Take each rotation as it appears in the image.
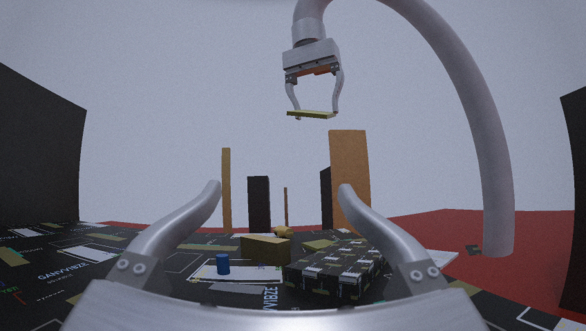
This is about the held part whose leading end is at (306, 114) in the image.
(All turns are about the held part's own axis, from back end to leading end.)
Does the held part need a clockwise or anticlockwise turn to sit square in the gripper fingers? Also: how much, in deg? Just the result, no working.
15° anticlockwise
